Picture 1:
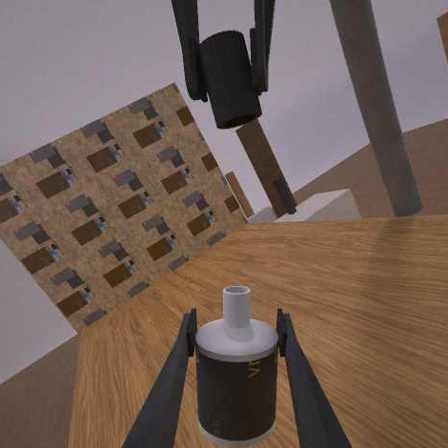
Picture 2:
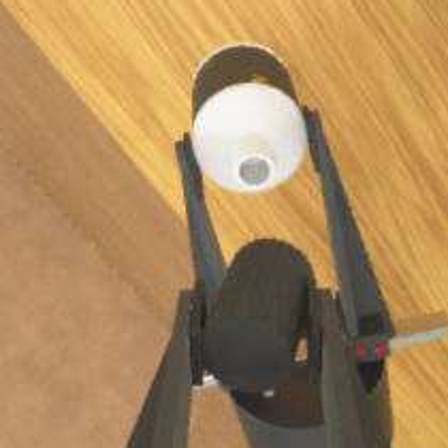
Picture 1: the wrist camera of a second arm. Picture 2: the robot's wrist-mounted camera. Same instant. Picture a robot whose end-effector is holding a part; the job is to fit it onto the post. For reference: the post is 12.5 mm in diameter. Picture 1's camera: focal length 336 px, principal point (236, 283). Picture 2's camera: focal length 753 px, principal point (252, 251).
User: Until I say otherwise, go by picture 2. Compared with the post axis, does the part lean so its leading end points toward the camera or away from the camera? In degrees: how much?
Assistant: 3° away
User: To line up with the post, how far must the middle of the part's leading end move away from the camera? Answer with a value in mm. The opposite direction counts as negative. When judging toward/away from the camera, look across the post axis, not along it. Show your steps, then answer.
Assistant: Picture 2: leading end at (272, 274), post at (254, 171)
Picture 1: leading end at (239, 120), post at (236, 289)
Let g be the gap along the axis, d the offset away from picture 2's camera, and s the offset to the right in picture 2
s ≈ 0.5 mm
In picture 2 it looks 23.6 mm out along the axis: 0.45 g + 0.89 d = 23.6
In picture 1 it looks 70.2 mm out along the axis: 0.95 g - 0.31 d - 0.02 s = 70.2
Solving: g = 70.9 mm, d = -9.3 mm
Answer: +9.3
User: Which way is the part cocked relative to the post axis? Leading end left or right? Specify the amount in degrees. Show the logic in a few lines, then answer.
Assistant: Leading end at (272, 274)
20 mm back along its center line: (254, 327)
If it were straight, that would be at (281, 329)
The difference has a component of 26.5 px left
At about 4.86 px/mm, that's 26.5 / 4.86 = 5.5 mm
Its back end leans asin(5.5 / 20) = 16° that way, so its leading end points right
Answer: 16° right
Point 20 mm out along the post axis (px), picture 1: (236, 245)
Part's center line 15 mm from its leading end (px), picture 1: (229, 82)
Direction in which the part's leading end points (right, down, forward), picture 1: [0.27, 0.94, 0.22]
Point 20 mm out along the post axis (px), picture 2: (259, 202)
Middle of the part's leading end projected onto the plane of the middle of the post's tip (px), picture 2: (251, 143)
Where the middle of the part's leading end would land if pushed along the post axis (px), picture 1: (239, 283)
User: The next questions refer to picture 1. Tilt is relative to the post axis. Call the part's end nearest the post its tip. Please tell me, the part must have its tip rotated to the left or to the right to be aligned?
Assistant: To the left.
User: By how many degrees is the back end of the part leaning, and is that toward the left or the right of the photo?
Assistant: 16°, toward the left.
